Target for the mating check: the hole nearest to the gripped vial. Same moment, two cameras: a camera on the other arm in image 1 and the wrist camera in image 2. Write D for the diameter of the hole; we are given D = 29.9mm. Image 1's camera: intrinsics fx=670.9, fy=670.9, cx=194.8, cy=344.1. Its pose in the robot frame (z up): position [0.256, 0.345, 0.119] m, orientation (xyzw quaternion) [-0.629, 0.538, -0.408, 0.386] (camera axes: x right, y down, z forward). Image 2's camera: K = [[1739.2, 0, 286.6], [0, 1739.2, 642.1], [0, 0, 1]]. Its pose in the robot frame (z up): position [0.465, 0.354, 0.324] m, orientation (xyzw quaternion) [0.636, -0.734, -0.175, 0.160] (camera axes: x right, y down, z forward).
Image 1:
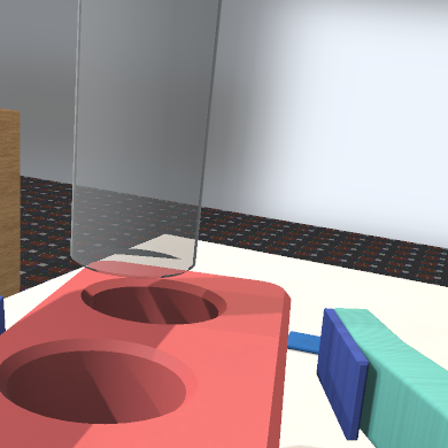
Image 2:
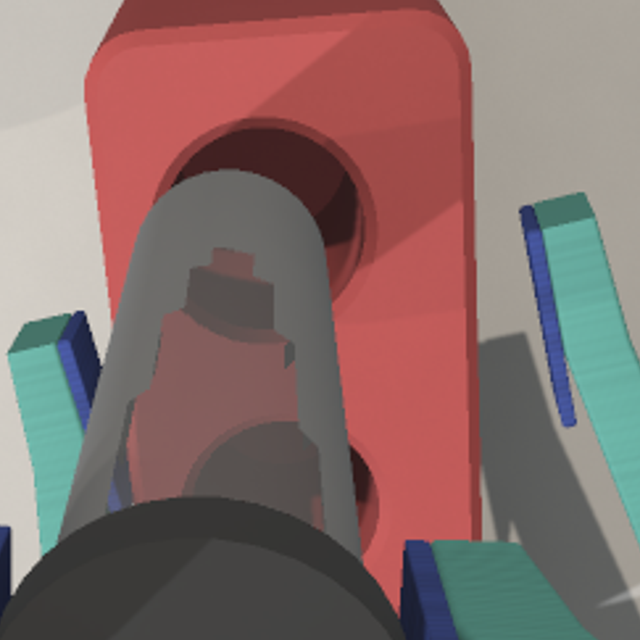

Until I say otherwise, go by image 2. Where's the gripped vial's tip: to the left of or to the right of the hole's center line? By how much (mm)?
5 mm left
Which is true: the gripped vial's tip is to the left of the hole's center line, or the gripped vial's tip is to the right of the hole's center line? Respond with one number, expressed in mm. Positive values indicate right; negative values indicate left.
-5
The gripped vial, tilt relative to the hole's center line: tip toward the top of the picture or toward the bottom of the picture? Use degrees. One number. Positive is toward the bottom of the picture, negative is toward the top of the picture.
+0.1
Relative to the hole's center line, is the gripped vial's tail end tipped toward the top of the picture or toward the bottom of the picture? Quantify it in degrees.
0.1° up
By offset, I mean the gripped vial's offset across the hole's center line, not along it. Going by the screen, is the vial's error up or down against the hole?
The error is down on the screen.
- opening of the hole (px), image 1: (154, 298)
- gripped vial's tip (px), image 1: (133, 262)
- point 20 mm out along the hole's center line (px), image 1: (161, 211)
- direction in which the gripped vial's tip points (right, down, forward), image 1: [-0.10, 0.92, 0.37]
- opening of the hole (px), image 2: (263, 234)
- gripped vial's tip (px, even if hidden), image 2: (229, 266)
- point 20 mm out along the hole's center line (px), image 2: (263, 270)
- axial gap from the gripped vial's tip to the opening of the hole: 8 mm
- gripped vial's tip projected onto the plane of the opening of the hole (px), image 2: (230, 251)
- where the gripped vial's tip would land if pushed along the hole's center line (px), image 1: (131, 298)
